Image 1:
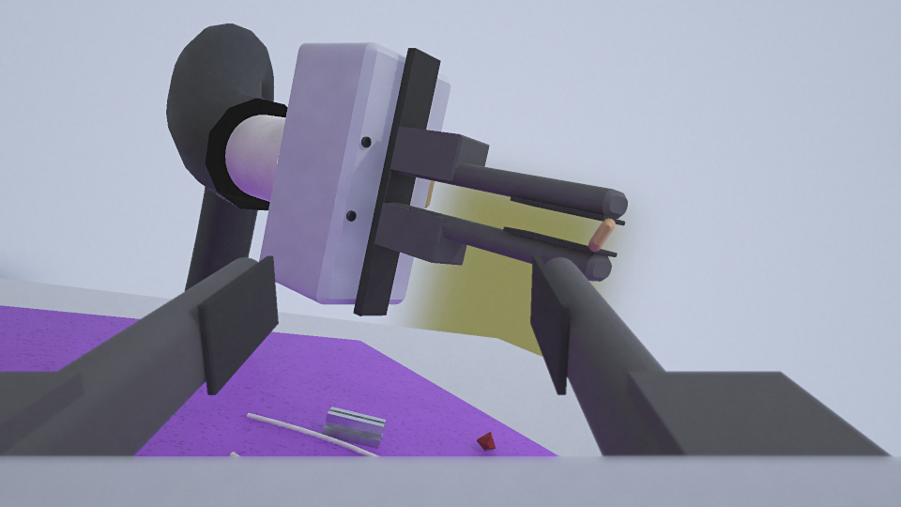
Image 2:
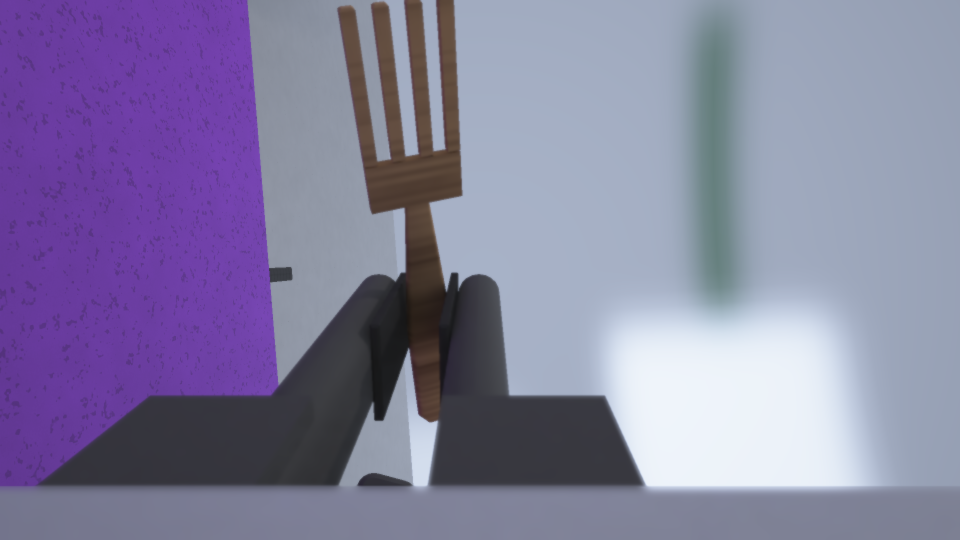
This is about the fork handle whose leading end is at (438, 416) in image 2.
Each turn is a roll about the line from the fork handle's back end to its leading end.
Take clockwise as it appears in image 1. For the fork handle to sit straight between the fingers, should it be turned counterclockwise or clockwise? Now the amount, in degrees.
counterclockwise, 20 deg

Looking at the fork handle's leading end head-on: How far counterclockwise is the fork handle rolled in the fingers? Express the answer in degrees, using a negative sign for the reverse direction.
-20
